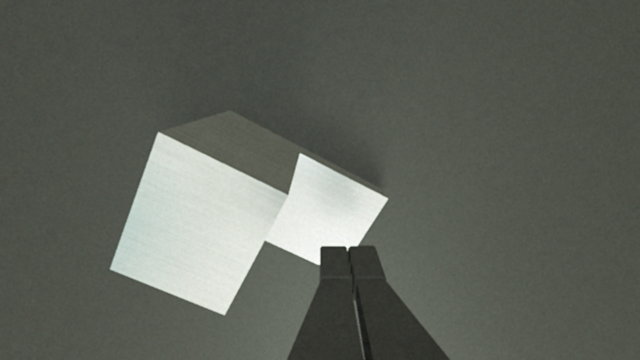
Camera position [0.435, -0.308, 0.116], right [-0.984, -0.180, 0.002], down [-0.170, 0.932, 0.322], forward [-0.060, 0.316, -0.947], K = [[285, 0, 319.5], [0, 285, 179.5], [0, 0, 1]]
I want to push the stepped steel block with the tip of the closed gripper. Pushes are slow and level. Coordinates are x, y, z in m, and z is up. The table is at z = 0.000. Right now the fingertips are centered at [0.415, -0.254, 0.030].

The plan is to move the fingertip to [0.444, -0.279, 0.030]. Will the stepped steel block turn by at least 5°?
Yes.

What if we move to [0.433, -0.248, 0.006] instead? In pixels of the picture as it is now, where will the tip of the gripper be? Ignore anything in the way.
[299, 228]
